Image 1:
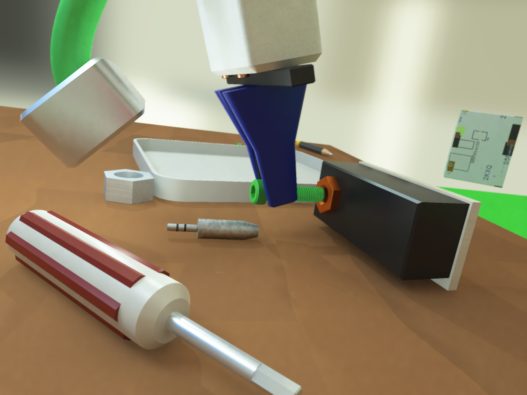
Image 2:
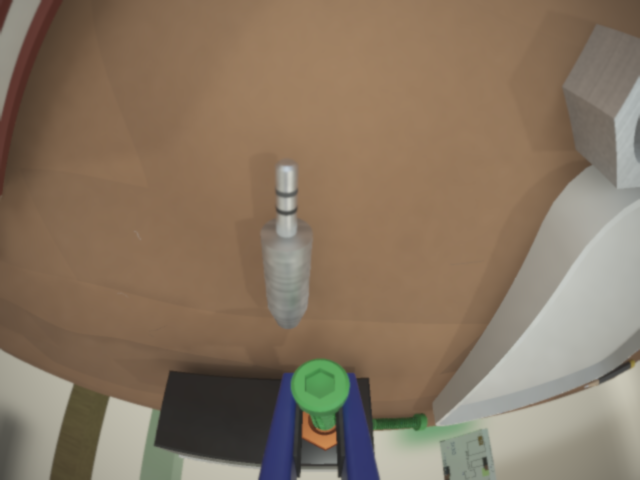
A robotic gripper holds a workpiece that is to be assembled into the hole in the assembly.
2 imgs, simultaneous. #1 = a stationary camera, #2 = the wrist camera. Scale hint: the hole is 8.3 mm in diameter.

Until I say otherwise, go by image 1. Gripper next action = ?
It's lined up and straight, so slide it straight in.
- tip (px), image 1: (321, 194)
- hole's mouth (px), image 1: (322, 195)
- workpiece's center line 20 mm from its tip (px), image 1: (286, 193)
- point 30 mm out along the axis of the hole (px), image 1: (269, 192)
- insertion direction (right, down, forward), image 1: [0.94, 0.04, 0.35]
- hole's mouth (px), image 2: (324, 419)
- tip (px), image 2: (324, 419)
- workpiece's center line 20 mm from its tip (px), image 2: (322, 404)
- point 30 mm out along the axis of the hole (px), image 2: (321, 394)
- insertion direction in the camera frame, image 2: [0.04, 0.72, 0.69]
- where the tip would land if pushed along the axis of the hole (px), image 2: (324, 420)
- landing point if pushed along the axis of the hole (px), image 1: (323, 194)
